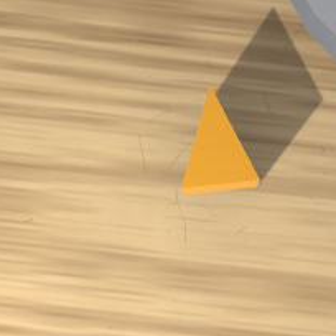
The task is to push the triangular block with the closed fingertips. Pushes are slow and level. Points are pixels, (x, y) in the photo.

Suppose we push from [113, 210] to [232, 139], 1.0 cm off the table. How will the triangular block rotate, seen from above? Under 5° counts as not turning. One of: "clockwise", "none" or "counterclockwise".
none
